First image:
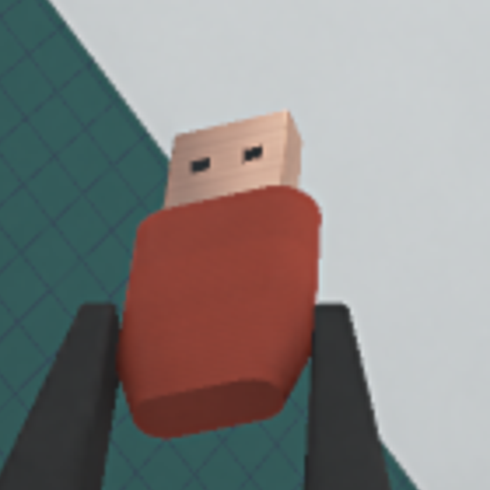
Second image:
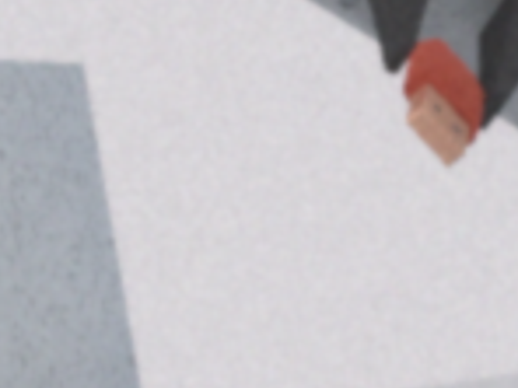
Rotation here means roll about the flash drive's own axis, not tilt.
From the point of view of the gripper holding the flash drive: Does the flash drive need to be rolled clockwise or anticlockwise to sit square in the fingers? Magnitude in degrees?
Clockwise, 16.3 deg

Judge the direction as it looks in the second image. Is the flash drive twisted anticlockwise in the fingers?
No

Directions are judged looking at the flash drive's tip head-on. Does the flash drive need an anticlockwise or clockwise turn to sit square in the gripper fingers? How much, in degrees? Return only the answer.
Anticlockwise, 16.3 deg
